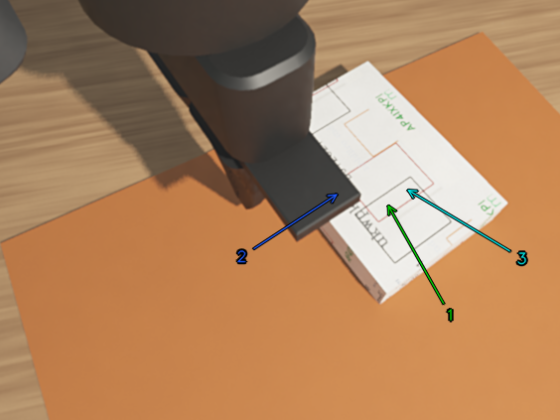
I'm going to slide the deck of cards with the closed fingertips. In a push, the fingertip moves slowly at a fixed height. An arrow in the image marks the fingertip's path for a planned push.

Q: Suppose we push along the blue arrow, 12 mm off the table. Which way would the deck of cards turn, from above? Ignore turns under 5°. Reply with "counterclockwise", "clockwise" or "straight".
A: straight
